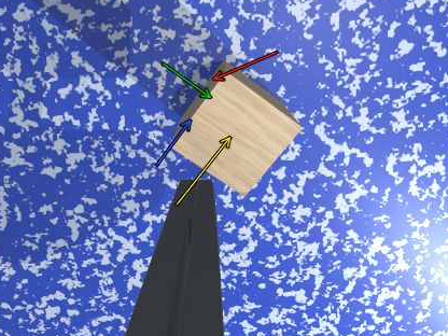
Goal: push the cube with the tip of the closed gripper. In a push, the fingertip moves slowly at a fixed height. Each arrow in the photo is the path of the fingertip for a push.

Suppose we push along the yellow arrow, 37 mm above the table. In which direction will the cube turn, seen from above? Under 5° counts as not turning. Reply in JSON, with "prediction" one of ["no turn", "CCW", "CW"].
{"prediction": "no turn"}
